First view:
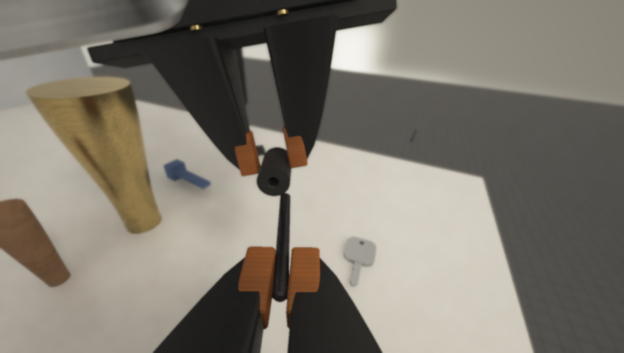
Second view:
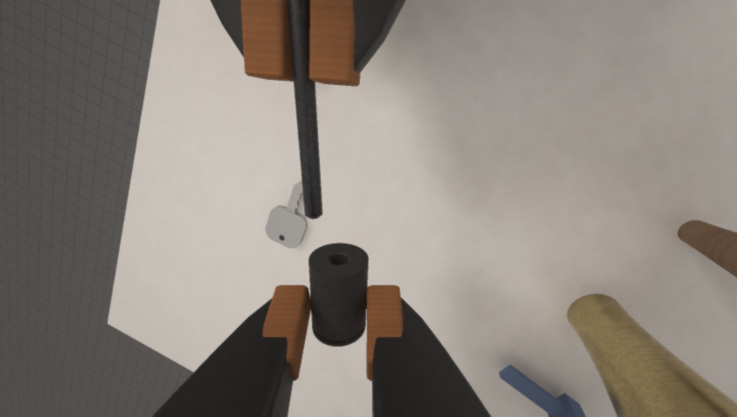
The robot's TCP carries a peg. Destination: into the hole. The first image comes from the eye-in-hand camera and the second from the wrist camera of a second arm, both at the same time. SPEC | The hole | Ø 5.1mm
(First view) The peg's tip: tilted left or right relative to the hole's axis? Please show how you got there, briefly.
Tip at [285, 196]
30 mm back along its center line: [282, 251]
If it were straight, that would be at [279, 250]
The difference has a component of 3.6 px right
At about 3.15 px/mm, that's 3.6 / 3.15 = 1.1 mm
Its rear end leans asin(1.1 / 30) = 2° that way, so its tip points left
=> Left
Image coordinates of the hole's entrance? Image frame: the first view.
[273, 182]
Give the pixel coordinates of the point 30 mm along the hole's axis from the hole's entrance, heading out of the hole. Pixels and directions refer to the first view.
[264, 226]
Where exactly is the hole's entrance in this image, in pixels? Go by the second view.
[338, 258]
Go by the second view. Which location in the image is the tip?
[313, 216]
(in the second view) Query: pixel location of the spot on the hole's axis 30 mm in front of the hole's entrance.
[338, 142]
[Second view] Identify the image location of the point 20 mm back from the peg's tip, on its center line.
[308, 134]
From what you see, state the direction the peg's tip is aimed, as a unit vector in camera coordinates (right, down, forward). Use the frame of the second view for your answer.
[-0.01, 0.93, 0.38]
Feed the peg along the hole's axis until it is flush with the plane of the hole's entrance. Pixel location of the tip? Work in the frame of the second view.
[315, 255]
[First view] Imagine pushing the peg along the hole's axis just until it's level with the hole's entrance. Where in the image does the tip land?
[287, 182]
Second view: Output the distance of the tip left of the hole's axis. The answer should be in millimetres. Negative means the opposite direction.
6.0
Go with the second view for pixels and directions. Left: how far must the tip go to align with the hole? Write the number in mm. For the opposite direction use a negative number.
-6.0
